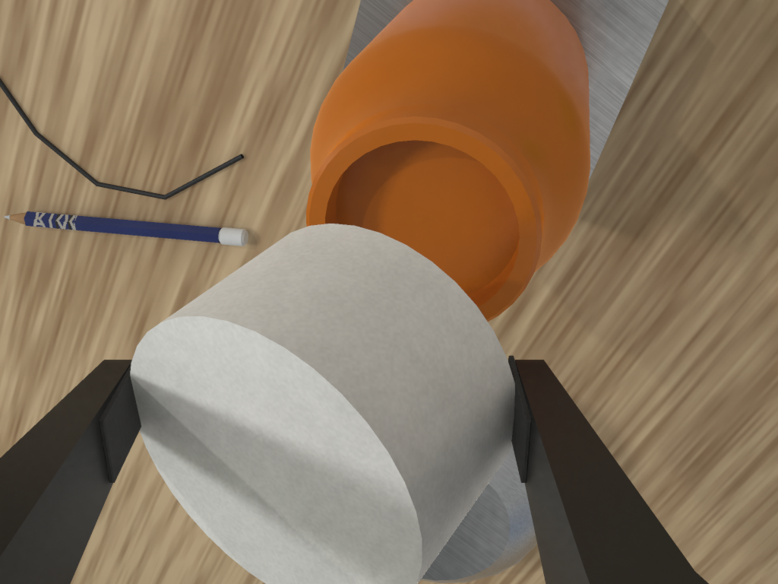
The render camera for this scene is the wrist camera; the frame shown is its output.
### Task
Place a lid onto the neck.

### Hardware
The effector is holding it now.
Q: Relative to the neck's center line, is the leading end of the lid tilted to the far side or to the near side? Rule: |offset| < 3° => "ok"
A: near side

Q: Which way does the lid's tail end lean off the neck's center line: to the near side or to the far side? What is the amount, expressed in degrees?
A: far side, 11°

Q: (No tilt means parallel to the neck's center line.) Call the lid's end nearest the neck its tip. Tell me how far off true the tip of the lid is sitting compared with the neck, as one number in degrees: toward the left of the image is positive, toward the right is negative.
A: -18°

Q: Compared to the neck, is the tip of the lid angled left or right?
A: Right.

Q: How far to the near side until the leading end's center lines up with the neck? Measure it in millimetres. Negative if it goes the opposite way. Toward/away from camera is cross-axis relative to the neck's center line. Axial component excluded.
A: 9

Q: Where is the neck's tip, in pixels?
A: [420, 235]

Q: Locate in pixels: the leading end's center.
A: [374, 365]

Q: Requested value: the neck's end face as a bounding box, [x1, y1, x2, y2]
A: [309, 123, 536, 333]

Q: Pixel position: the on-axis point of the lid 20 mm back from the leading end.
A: [307, 432]

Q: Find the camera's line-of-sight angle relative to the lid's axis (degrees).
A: 50°

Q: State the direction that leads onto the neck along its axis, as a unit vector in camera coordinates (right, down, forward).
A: [0.20, -0.48, 0.86]

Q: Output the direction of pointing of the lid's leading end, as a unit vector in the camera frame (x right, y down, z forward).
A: [0.53, -0.47, 0.70]

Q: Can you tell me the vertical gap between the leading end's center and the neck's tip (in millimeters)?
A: 37 mm

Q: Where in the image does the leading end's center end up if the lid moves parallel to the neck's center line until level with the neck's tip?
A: [411, 272]

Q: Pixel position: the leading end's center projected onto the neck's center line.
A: [384, 323]
